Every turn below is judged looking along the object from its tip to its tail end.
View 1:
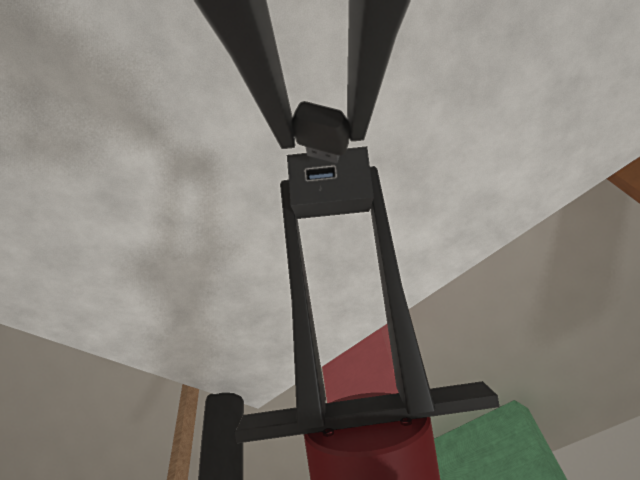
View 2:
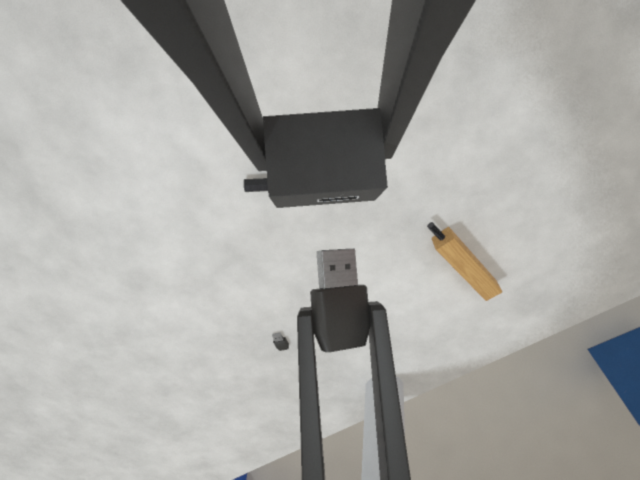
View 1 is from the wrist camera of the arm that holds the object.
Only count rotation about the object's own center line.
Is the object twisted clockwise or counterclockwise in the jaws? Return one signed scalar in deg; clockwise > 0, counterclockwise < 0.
-22
